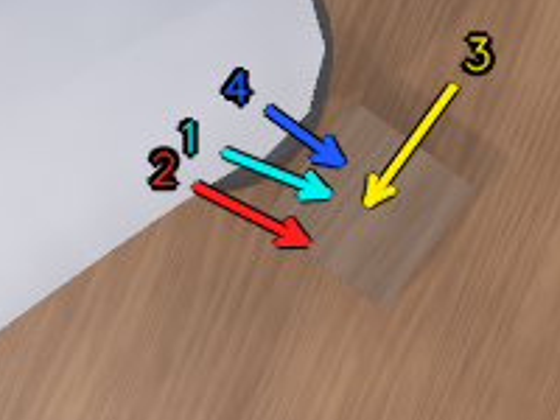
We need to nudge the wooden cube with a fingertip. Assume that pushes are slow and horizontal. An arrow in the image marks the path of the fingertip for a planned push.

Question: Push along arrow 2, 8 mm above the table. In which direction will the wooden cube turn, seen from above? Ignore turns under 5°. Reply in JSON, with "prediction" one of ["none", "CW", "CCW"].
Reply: {"prediction": "CCW"}
